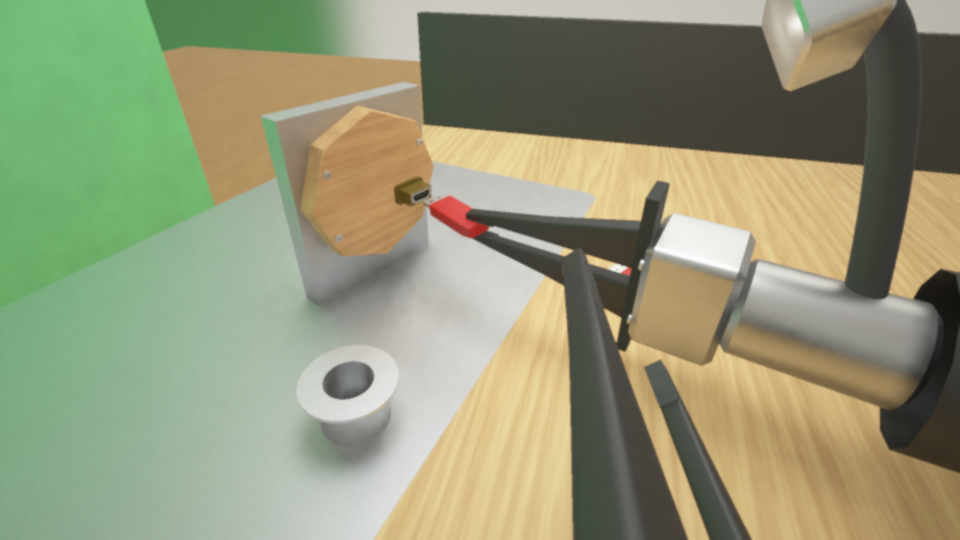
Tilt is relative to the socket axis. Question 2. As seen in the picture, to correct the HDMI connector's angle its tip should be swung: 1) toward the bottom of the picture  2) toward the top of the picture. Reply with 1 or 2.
1

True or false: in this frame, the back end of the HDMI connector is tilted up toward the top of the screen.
False

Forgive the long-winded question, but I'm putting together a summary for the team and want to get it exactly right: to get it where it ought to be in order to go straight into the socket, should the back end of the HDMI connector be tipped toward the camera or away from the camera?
Away

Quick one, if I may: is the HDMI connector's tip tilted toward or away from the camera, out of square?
Away

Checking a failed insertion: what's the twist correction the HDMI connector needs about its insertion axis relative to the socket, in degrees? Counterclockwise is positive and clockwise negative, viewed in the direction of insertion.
-6°
